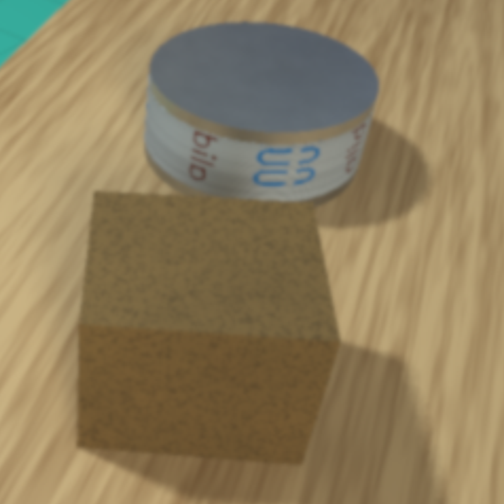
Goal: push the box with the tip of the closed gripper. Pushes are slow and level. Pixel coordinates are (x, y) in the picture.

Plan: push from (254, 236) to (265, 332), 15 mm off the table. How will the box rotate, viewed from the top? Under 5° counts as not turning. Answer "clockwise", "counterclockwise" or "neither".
clockwise
